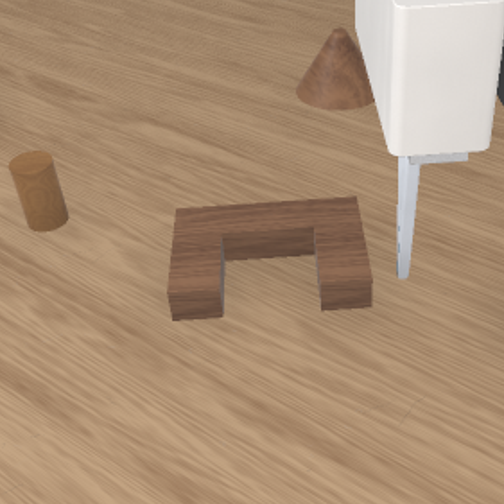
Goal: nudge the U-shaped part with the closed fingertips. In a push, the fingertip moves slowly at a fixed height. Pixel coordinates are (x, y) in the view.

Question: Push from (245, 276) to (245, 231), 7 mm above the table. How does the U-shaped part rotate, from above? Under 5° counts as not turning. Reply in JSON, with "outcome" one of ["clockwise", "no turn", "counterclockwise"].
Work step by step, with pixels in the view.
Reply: In the view, it goes mostly up.
The center of mass is at (268, 248). Projected to the push's height, it's at (269, 253).
The push's line passes left of the center of mass.
Pushing up, left of the center of mass, turns it clockwise.
Answer: {"outcome": "clockwise"}
